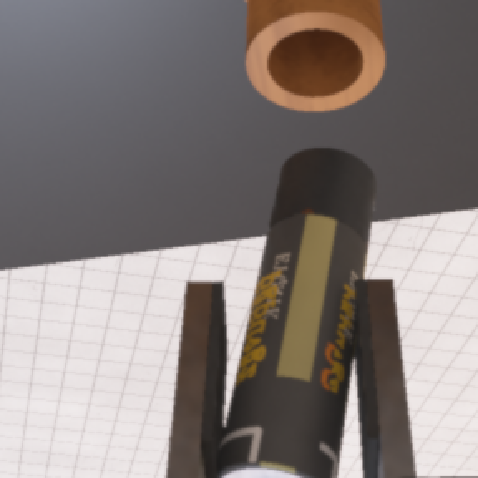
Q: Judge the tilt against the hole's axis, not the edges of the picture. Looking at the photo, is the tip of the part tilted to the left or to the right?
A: To the right.
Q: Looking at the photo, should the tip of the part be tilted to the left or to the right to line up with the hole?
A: To the left.
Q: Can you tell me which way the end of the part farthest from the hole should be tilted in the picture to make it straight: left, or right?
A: Right
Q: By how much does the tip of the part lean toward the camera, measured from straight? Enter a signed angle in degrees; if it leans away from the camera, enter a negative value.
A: -4°
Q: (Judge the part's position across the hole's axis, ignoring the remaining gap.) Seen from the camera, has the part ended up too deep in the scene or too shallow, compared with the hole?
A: Too deep
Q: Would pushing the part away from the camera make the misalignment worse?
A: Yes
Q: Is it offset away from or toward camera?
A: Away
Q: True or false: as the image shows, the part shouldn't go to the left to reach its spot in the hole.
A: False
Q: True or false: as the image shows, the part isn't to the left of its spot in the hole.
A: True
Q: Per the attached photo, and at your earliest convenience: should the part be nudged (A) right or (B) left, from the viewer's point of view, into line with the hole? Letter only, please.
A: B
